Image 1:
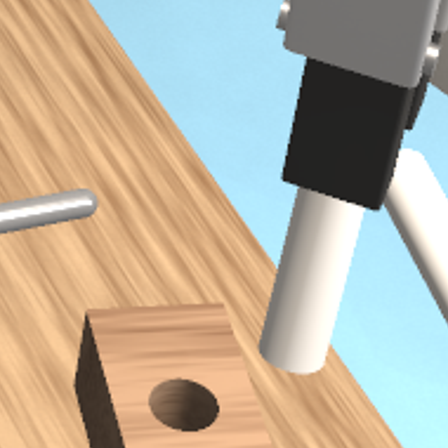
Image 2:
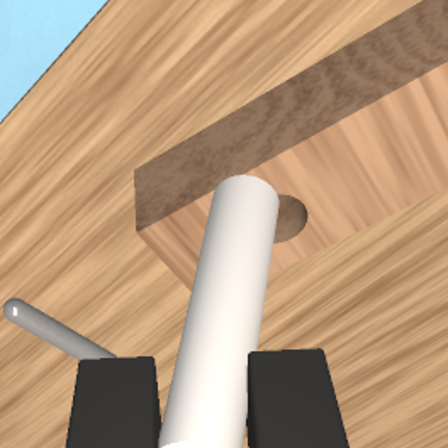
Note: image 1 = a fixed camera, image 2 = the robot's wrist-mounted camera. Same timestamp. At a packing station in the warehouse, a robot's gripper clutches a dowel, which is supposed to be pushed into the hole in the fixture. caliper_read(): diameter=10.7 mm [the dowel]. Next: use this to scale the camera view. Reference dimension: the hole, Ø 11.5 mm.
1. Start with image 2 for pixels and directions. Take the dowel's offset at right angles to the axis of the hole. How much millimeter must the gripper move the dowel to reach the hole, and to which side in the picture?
4.6 mm to the right

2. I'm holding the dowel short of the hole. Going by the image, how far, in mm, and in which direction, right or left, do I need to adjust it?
4.6 mm, right

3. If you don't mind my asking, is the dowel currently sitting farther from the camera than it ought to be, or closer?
closer

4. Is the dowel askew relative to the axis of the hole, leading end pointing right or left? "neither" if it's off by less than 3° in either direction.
Right

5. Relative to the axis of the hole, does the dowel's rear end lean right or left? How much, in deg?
Left, 13°

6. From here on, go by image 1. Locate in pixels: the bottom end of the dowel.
(291, 354)

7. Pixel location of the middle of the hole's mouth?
(183, 405)

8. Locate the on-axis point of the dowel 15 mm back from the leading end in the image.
(311, 274)

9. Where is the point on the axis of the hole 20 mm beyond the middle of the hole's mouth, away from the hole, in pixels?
(201, 316)

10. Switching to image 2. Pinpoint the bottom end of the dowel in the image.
(245, 202)

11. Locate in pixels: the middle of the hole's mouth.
(276, 219)

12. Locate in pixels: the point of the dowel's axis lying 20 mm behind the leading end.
(229, 291)

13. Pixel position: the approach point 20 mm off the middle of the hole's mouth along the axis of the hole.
(291, 298)

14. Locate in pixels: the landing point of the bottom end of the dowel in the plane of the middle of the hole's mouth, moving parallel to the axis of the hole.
(238, 157)

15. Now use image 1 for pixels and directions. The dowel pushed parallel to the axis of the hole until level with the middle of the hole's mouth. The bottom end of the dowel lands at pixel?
(279, 405)
